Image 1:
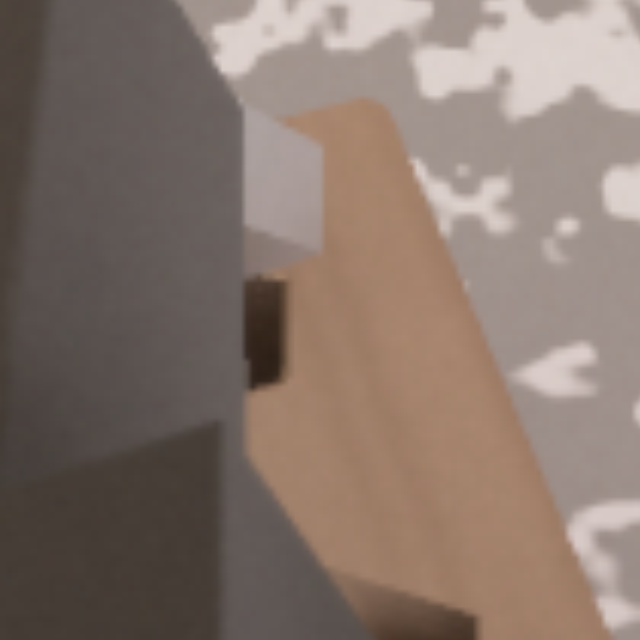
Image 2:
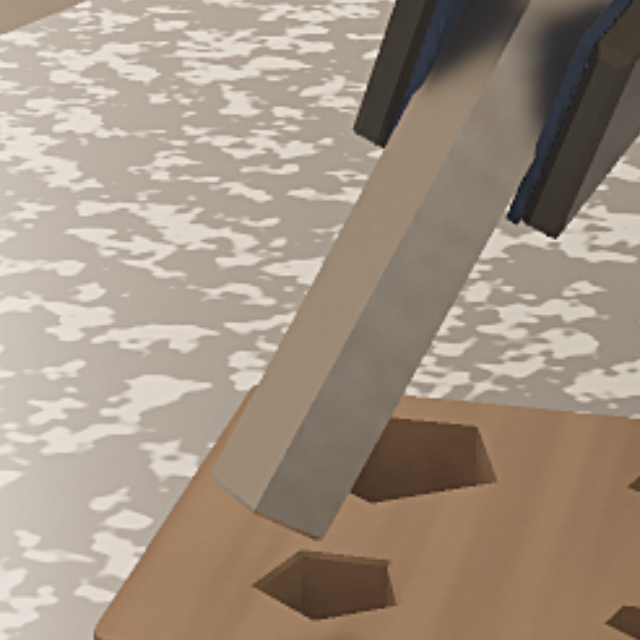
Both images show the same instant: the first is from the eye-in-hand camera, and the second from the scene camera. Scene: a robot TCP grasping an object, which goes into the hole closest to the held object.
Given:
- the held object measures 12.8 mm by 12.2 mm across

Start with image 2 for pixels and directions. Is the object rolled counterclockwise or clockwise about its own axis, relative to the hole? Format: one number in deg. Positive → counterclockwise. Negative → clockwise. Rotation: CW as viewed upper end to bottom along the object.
-5.3
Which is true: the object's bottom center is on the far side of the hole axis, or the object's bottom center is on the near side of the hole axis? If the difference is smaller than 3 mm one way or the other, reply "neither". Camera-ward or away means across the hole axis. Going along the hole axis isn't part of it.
neither
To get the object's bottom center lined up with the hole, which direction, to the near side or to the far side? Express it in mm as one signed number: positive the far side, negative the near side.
2.4
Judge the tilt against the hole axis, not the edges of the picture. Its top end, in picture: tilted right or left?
right
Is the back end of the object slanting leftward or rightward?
It slants rightward.
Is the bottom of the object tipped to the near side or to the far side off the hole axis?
Near side
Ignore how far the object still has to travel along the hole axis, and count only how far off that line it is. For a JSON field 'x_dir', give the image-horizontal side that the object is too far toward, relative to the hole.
left
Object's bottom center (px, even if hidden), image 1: [255, 201]
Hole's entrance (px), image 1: [204, 327]
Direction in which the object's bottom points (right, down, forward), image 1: [0.34, 0.24, 0.91]
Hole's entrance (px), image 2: [331, 583]
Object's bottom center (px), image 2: [268, 509]
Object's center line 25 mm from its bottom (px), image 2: [392, 282]
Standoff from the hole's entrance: 9.3 mm
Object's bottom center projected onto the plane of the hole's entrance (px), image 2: [267, 593]
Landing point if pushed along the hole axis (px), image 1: [261, 268]
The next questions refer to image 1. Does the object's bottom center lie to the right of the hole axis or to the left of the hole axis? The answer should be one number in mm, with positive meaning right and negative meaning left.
4.9
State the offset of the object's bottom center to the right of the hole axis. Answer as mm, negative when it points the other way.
4.9
